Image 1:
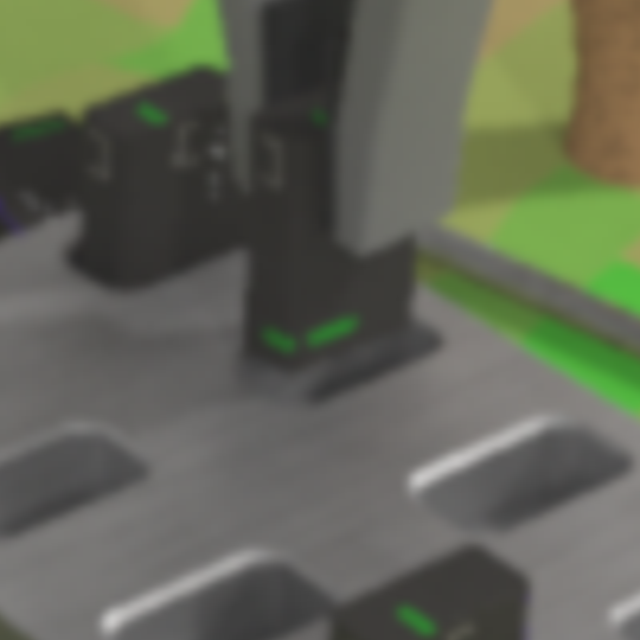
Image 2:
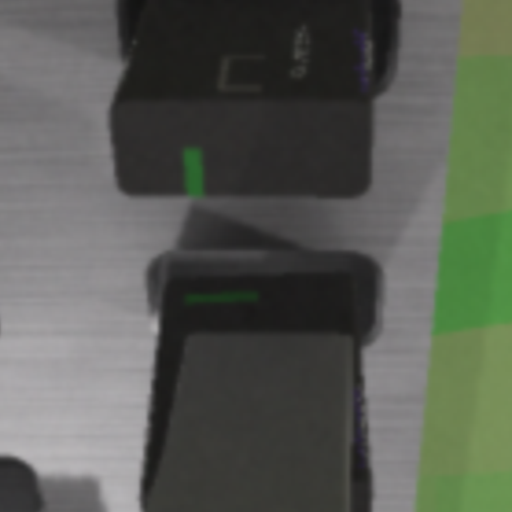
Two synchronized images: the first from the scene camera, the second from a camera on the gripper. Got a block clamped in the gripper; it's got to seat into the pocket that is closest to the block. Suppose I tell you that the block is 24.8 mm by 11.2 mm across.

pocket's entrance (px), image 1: (335, 352)
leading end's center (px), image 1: (328, 335)
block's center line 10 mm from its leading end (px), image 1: (331, 272)
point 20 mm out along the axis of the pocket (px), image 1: (338, 230)
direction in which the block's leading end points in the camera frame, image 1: [-0.02, 0.94, 0.33]
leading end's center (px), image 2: (260, 308)
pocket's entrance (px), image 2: (265, 302)
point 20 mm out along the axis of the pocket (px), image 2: (256, 409)
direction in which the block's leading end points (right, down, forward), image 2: [-0.06, -0.74, 0.67]
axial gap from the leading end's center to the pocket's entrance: 2.5 mm
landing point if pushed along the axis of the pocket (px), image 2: (262, 295)
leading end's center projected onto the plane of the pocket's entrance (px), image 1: (328, 350)
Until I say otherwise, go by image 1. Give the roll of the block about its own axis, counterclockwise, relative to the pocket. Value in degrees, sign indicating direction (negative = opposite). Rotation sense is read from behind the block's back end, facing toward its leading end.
2
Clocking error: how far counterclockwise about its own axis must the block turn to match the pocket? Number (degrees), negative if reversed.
-2
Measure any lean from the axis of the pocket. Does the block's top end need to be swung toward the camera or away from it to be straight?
The top end needs to be swung toward the camera.
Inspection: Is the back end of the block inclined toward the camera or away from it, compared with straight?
The back end is inclined 3° away from the camera.
